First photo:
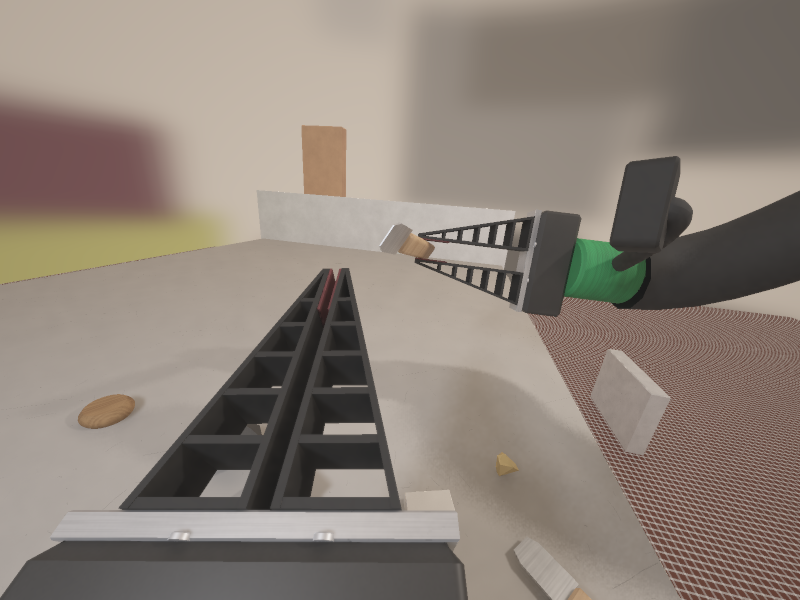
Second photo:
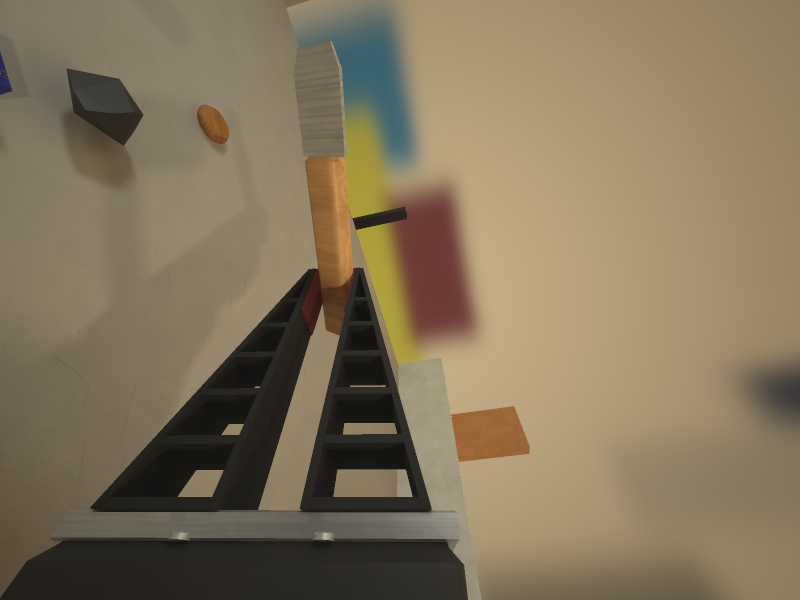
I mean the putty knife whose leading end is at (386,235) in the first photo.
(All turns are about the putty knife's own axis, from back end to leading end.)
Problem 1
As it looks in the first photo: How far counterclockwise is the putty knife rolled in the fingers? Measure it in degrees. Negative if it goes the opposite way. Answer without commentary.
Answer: -29
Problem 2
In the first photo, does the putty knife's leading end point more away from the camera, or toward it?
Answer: toward
